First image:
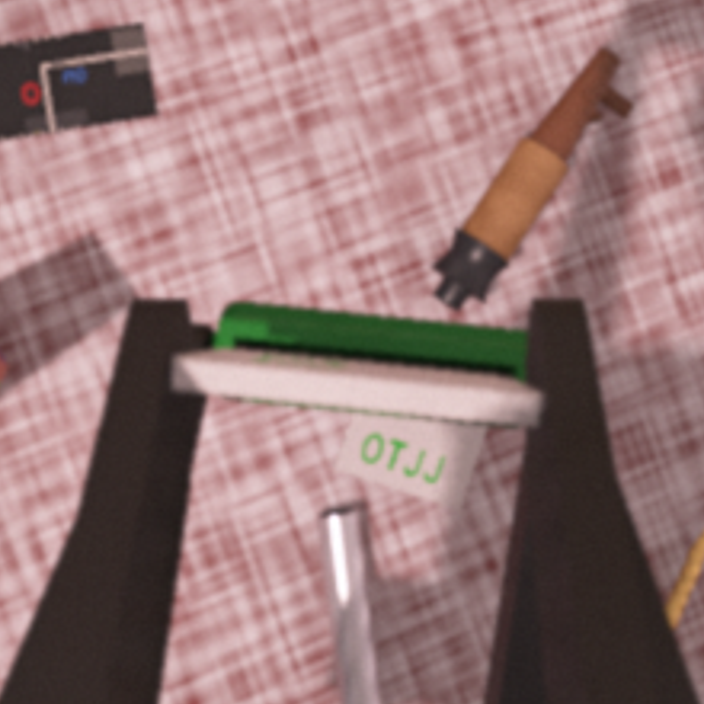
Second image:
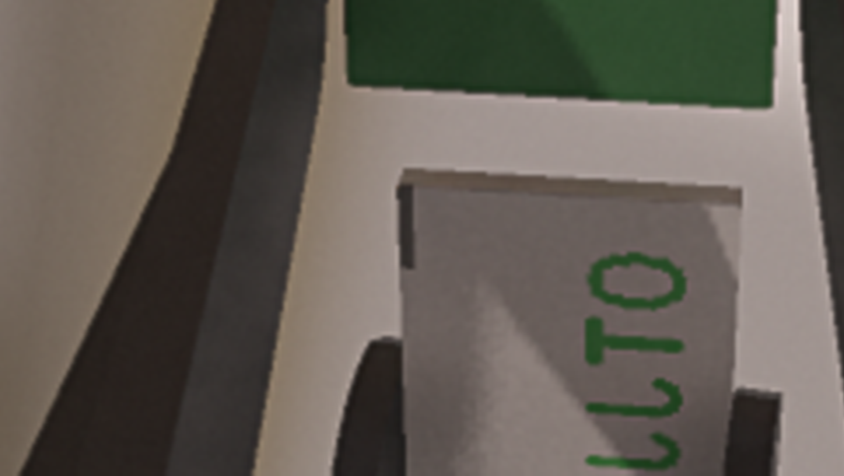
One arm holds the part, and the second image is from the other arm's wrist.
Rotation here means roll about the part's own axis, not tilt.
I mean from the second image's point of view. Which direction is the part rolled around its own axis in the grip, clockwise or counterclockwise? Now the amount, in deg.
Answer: Counterclockwise, 5.9°

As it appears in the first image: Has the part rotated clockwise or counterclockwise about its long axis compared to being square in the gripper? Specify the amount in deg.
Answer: Clockwise, 5.9°

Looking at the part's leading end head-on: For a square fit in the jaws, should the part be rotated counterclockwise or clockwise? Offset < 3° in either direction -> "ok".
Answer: Clockwise

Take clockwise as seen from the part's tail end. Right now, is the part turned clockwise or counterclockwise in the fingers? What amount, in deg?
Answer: Clockwise, 5.9°
